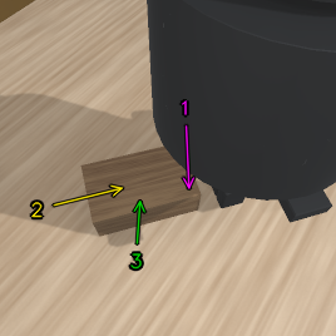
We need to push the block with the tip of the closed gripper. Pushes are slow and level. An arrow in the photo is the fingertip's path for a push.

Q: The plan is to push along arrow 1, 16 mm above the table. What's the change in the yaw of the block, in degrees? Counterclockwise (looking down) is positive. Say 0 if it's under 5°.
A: -41
